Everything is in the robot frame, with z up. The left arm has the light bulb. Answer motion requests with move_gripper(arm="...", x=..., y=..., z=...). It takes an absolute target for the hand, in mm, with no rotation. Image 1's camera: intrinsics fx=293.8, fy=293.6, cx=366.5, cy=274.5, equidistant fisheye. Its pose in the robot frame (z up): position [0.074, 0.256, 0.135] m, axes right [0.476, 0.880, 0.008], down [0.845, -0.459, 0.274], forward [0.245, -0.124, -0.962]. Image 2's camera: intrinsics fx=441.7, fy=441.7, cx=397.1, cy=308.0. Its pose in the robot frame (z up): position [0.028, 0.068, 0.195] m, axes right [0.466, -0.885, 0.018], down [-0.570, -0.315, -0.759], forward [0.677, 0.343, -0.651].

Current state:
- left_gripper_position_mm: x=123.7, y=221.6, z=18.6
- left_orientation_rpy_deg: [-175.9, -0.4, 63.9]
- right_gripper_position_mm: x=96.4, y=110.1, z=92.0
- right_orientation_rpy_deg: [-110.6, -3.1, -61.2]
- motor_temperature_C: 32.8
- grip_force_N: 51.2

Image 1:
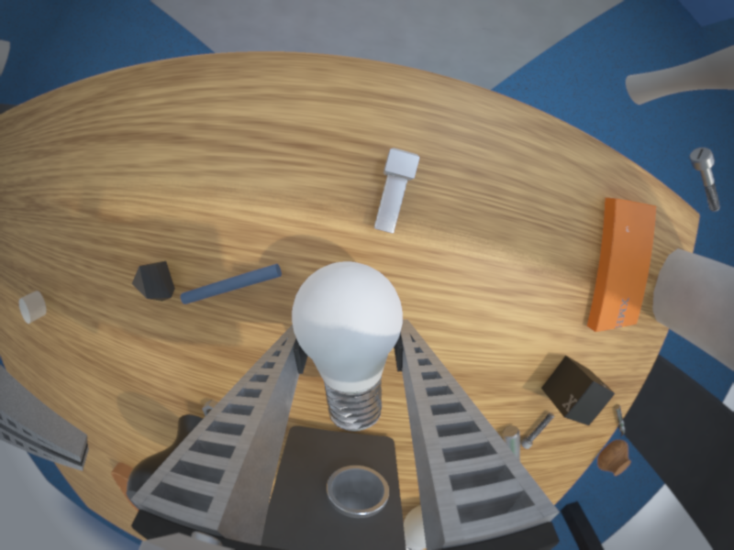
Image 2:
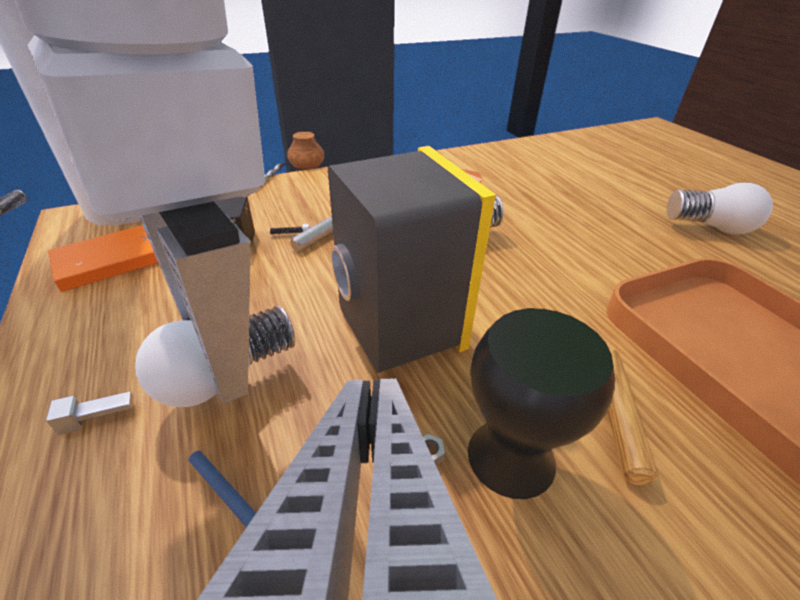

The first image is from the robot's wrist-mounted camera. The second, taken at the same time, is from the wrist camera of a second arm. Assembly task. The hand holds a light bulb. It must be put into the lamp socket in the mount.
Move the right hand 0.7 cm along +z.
move_gripper(arm="right", x=96.4, y=110.1, z=99.0)
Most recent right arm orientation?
[-110.6, -3.1, -61.2]
